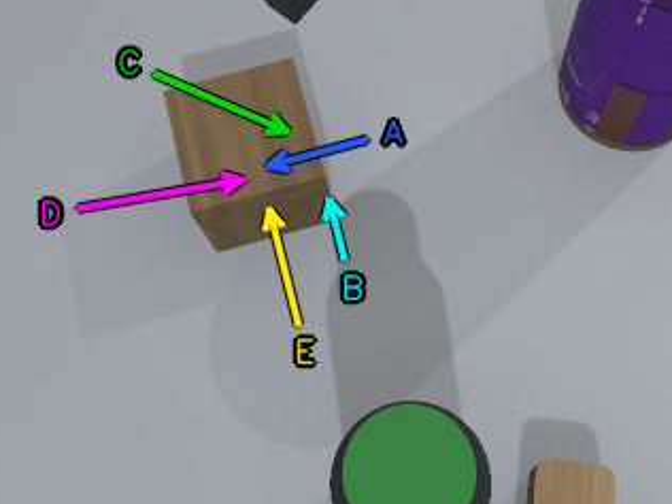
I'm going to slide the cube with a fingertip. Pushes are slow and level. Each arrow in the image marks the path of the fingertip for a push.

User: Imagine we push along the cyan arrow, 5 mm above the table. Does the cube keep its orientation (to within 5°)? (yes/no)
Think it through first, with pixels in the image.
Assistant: The push goes from (344, 259) to (329, 200).
In the image, it goes mostly up.
The center of mass is at (253, 158). Projected to the push's height, it's at (261, 176).
The push's line passes right of the center of mass.
Pushing up, right of the center of mass, turns it counterclockwise.
Answer: no
